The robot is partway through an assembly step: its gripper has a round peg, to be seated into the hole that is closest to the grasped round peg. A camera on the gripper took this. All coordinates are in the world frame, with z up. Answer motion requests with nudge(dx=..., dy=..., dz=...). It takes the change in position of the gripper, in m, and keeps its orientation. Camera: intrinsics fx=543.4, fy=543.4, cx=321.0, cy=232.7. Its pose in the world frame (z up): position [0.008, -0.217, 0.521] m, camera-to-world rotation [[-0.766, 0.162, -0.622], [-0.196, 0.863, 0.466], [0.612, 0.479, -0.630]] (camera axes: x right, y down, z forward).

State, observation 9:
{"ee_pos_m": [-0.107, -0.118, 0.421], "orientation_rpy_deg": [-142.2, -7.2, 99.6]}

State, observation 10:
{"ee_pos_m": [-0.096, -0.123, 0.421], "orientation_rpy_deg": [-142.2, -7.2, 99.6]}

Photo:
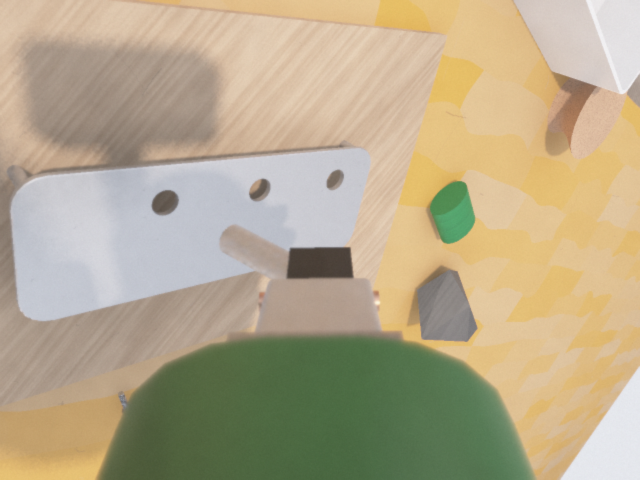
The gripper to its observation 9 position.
nudge(dx=-0.011, dy=0.005, dz=0.000)
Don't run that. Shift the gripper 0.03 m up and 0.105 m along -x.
nudge(dx=-0.105, dy=0.000, dz=0.030)
